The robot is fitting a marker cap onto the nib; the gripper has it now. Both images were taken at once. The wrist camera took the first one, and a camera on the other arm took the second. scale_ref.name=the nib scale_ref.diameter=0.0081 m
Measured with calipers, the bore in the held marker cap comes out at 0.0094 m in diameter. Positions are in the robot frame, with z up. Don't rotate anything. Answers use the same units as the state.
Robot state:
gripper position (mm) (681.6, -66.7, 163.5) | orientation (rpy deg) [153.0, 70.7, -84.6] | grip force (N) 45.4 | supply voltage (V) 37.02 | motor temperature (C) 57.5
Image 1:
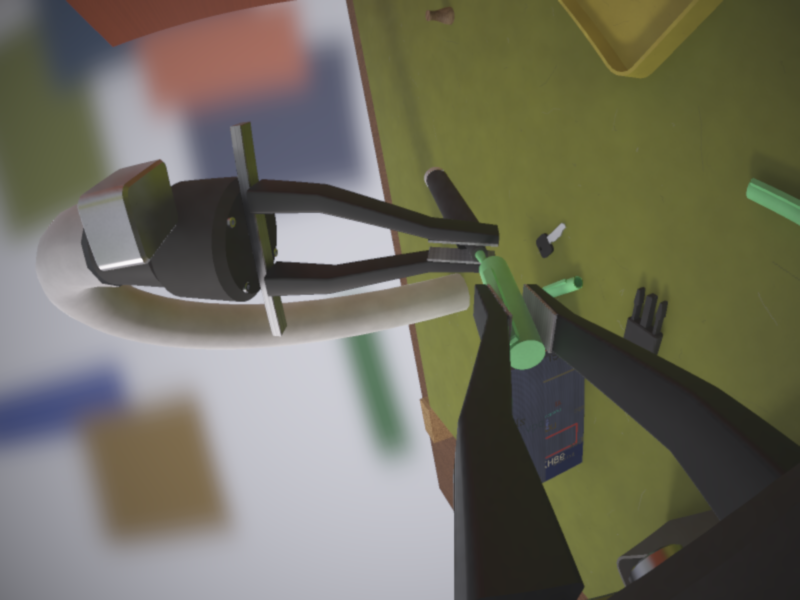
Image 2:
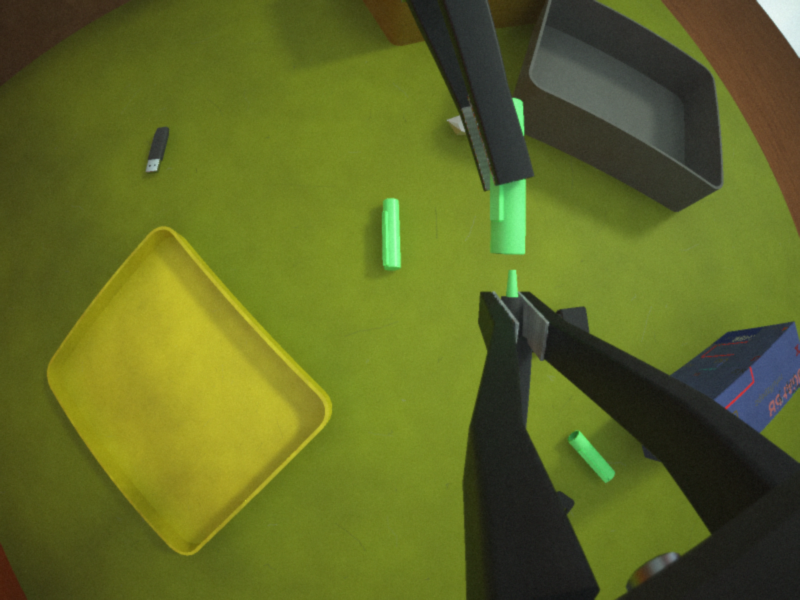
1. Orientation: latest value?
[153.0, 70.7, -84.6]
